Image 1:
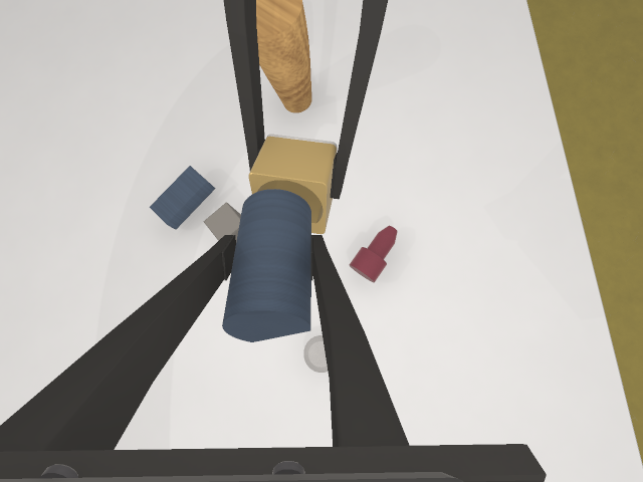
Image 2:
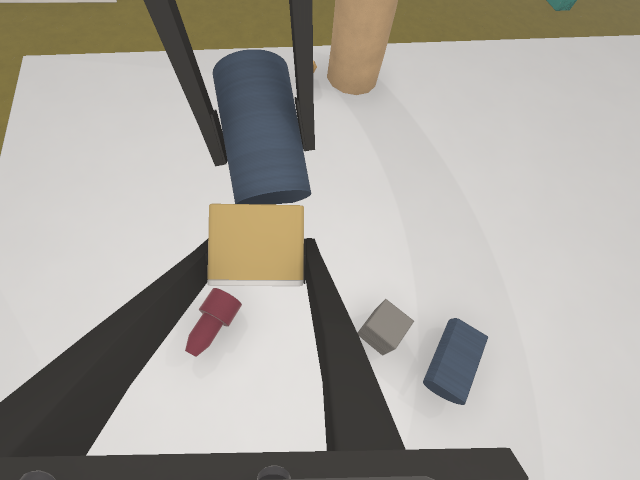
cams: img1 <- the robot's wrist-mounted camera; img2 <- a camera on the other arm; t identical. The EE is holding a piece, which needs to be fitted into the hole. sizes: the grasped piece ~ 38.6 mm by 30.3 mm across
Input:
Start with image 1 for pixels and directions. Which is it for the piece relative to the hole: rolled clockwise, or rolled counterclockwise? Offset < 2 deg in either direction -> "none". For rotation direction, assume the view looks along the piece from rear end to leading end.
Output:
Counterclockwise
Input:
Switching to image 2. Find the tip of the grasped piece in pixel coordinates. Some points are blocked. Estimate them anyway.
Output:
(274, 200)
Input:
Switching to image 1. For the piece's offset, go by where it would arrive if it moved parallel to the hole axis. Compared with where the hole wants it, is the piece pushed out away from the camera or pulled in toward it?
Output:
Pushed out
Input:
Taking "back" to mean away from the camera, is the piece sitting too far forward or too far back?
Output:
too far back
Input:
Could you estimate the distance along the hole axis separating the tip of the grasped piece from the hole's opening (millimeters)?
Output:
5.2 mm
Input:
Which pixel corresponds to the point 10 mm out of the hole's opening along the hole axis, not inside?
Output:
(284, 219)
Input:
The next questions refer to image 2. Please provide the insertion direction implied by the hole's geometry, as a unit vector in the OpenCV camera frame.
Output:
[-0.01, 1.00, -0.03]
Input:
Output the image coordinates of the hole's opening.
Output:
(262, 209)
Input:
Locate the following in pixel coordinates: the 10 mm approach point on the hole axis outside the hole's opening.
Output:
(262, 190)
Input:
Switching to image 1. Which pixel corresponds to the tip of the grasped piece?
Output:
(277, 213)
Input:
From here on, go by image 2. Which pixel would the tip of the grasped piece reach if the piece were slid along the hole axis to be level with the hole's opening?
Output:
(273, 210)
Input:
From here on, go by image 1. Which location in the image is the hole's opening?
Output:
(289, 206)
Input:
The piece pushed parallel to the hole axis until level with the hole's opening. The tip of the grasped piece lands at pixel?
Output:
(279, 207)
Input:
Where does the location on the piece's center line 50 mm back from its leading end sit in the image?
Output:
(270, 293)
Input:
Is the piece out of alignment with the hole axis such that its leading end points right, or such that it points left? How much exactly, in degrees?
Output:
Left, 11 deg
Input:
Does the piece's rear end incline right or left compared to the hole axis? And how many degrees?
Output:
Right, 11 deg
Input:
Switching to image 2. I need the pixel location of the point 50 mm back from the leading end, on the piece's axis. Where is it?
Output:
(256, 105)
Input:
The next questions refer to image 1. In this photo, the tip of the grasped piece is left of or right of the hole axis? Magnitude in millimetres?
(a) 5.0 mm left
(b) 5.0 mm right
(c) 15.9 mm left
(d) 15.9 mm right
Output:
a
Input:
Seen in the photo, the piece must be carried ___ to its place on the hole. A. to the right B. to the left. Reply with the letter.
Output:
A
